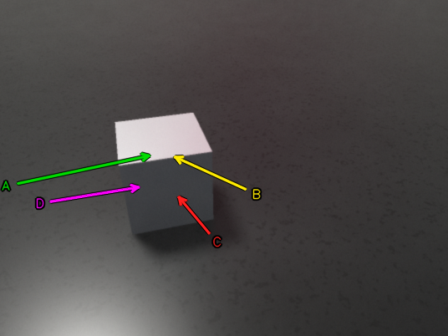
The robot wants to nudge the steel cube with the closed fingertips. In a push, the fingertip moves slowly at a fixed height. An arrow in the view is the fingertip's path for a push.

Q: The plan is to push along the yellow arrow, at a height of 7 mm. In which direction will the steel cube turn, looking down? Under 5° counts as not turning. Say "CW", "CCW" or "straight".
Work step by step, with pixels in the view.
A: The push goes from [245, 189] to [175, 157].
In the view, it goes mostly left.
The center of mass is at [164, 170]. Projected to the push's height, it's at [166, 191].
The push's line passes above the center of mass.
Pushing left, above the center of mass, turns it counterclockwise.
Answer: CCW
